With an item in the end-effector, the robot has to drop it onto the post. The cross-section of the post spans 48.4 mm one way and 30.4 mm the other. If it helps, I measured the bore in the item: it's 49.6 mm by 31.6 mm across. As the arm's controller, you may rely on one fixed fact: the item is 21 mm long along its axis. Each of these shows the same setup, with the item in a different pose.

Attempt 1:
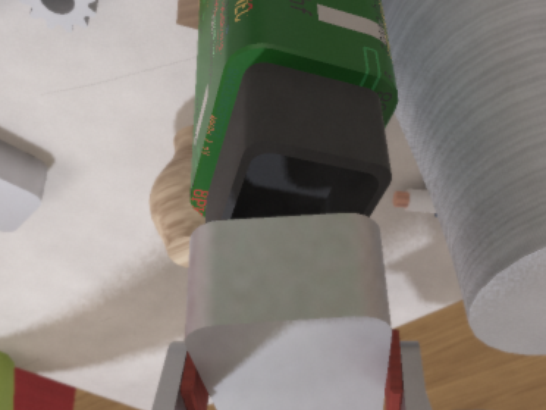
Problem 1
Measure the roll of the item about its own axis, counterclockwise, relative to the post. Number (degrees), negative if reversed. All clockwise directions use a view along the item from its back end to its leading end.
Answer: +21
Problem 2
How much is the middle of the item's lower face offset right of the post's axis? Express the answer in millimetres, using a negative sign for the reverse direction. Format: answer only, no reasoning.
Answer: +0.1
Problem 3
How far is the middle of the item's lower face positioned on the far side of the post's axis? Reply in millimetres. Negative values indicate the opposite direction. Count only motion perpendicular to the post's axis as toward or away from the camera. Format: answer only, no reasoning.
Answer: -0.3
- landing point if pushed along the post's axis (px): (290, 229)

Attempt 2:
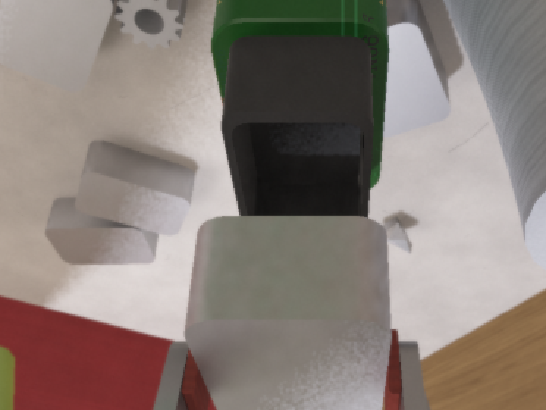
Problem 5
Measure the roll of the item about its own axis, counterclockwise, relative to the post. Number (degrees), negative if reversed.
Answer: 0
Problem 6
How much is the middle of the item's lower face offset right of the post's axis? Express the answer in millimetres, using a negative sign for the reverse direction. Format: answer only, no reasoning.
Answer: 0.0
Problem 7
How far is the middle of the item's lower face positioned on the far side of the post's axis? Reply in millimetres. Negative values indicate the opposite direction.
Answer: 0.0
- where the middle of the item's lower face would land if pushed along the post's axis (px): (302, 193)
